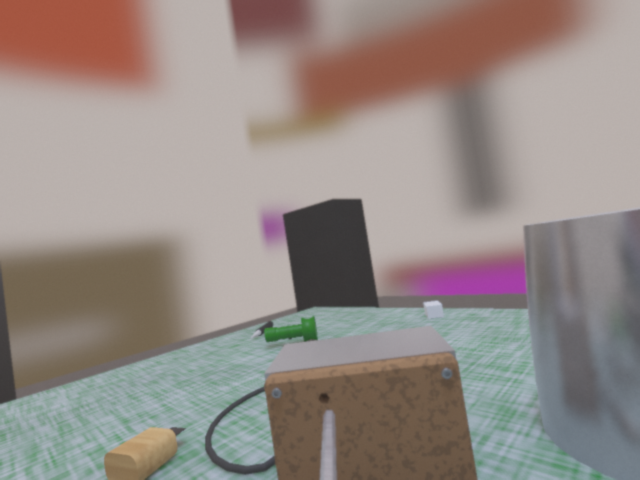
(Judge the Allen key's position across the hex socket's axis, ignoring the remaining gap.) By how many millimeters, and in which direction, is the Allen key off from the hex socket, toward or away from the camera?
1 mm away from the camera
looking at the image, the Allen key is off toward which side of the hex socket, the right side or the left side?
the right side
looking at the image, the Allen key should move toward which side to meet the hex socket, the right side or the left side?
the left side
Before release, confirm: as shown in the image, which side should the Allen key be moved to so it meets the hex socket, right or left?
Left
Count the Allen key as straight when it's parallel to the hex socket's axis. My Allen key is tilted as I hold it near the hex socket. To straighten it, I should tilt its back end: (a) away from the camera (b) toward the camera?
a
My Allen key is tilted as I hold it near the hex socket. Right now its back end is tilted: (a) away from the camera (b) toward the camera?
b
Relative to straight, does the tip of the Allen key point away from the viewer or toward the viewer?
away
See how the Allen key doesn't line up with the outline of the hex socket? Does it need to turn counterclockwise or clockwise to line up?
counterclockwise
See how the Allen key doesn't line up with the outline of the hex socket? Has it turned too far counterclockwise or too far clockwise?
clockwise
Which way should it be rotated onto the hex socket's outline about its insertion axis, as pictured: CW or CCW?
CCW
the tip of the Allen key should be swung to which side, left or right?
right
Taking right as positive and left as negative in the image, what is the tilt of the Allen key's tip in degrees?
-3.2°
